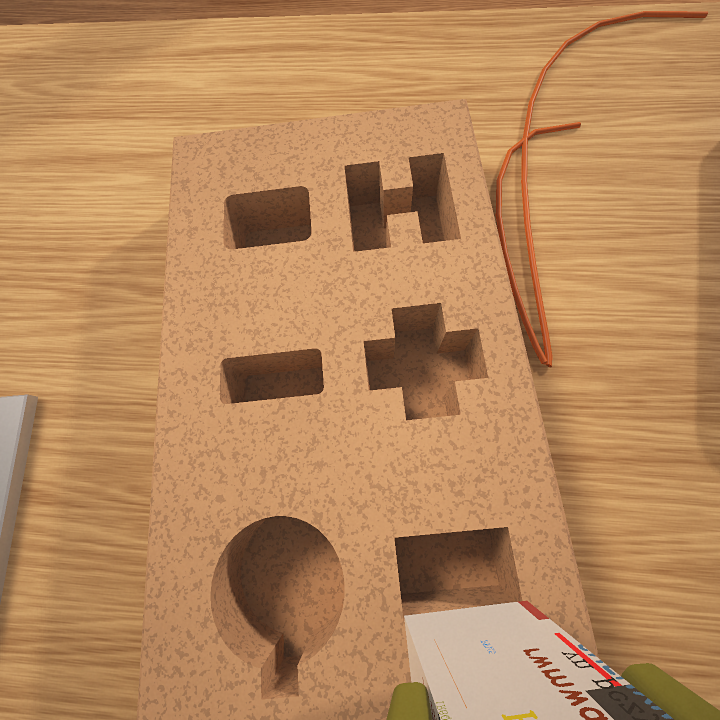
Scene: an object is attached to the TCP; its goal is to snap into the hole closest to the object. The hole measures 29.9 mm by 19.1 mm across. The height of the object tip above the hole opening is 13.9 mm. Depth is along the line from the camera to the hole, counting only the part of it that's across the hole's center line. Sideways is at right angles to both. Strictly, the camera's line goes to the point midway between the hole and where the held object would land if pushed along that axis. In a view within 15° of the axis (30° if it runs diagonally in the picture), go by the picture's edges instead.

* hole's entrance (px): (457, 572)
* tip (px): (472, 651)
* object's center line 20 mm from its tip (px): (512, 714)
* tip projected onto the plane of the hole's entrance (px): (459, 625)
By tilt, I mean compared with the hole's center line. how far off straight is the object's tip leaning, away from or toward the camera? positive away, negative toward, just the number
-5°
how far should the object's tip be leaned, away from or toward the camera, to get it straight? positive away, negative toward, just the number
+5°
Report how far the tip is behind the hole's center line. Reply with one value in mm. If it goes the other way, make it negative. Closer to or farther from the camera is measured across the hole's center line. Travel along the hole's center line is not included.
+9.9
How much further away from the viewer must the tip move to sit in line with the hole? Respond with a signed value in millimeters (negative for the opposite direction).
-9.9
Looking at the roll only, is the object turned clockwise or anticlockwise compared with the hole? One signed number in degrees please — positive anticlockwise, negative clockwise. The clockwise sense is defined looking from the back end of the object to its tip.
0
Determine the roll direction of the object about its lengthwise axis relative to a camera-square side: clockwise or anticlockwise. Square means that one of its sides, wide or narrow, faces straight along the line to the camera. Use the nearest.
clockwise
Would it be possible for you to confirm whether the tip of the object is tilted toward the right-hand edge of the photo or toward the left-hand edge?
It is tilted toward the left-hand edge.
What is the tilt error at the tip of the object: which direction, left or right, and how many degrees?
Left, 3°
